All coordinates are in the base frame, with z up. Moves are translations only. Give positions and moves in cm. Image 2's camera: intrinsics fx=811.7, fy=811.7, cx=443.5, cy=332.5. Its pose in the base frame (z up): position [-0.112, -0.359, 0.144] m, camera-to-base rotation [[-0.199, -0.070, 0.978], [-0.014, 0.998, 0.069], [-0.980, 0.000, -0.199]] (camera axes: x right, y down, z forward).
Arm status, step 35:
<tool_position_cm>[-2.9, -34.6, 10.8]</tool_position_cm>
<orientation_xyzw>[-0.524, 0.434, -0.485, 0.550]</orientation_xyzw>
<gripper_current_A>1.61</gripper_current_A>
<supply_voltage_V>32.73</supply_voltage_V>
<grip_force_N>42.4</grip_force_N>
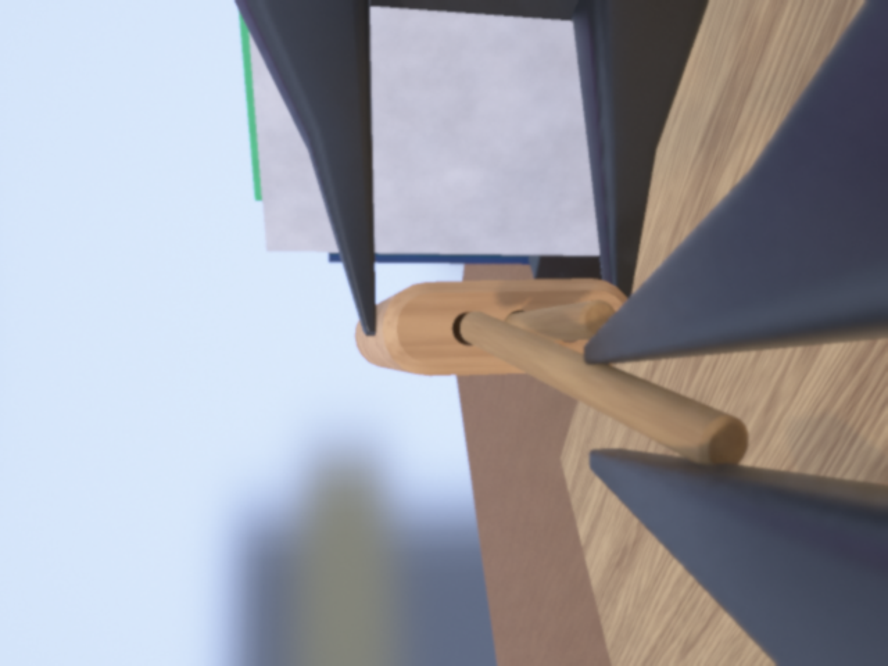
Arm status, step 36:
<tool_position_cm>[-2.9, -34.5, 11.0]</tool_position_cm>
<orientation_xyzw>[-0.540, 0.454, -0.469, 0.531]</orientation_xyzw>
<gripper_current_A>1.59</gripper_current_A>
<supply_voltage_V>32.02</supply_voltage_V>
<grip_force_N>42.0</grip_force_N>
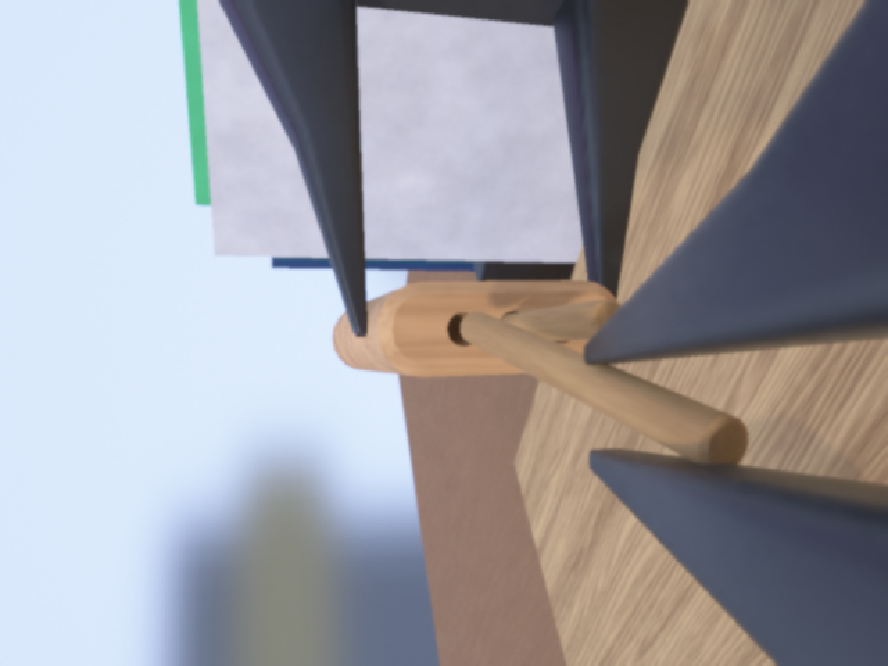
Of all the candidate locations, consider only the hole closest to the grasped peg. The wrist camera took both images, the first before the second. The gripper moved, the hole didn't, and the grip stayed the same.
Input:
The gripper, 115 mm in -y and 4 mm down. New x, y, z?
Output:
[-2.9, -46.0, 10.6]

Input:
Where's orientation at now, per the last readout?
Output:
[-0.540, 0.454, -0.469, 0.531]
